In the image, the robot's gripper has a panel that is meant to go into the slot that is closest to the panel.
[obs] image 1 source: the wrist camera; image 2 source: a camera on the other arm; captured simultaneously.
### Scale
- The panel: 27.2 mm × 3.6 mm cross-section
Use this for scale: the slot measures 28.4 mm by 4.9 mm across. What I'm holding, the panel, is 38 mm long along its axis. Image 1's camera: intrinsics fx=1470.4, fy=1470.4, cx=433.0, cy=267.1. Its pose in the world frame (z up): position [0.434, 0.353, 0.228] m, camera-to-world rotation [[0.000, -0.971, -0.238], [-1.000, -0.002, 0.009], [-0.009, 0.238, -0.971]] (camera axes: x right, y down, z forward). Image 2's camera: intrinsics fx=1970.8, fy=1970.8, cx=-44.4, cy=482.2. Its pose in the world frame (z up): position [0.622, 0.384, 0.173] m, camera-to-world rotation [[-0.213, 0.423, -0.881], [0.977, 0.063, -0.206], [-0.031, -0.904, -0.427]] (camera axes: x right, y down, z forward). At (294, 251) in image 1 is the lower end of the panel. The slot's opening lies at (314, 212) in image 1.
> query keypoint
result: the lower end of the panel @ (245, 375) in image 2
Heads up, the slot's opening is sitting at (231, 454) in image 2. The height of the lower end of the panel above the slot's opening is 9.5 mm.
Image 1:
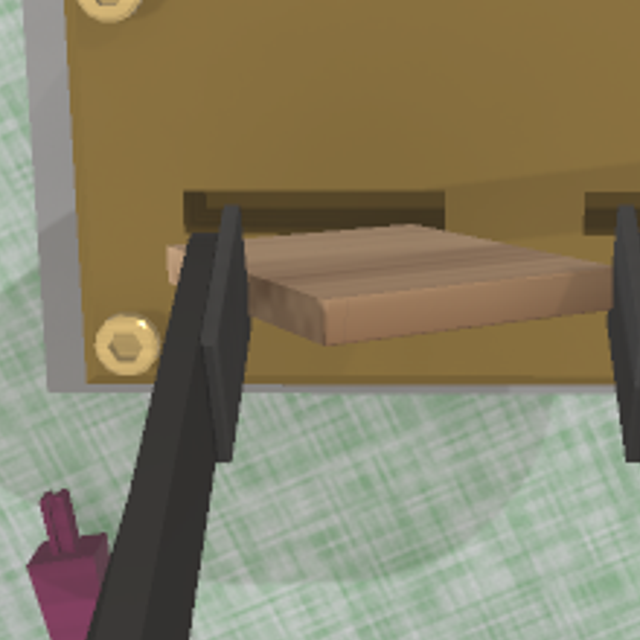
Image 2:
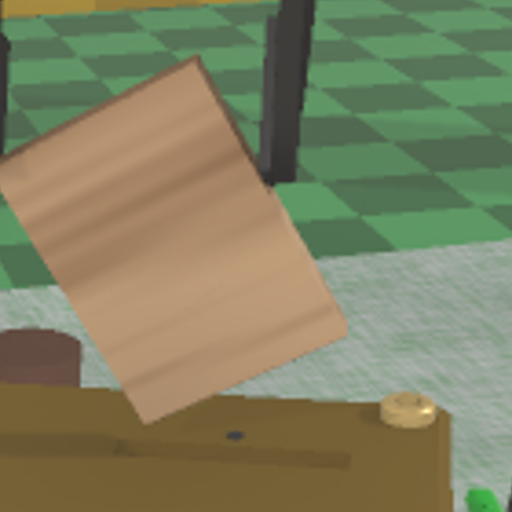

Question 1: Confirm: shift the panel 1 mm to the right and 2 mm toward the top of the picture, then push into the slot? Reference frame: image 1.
No. Tilt the panel's tail end 29.1 deg to the left and 5.0 deg toward the bottom of the picture, pivoting on its leading end. Then make that move, and guide it straight in.
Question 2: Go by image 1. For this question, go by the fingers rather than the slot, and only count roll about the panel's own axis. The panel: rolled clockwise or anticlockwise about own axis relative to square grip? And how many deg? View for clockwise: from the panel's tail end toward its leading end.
1.4 deg anticlockwise
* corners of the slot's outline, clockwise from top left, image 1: (182, 190), (445, 191), (445, 235), (184, 234)
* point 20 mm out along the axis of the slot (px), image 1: (295, 255)
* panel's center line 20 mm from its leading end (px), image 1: (382, 276)
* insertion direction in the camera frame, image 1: [0.01, -0.24, 0.97]
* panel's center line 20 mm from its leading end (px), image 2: (165, 239)
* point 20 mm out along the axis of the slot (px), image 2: (236, 299)
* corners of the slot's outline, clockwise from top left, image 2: (118, 439), (350, 452), (349, 469), (112, 455)
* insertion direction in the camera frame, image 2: [0.03, 0.90, 0.43]
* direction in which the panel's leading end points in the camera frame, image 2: [0.52, 0.78, 0.35]
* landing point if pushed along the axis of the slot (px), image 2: (243, 447)
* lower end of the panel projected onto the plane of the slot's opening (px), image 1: (303, 231)
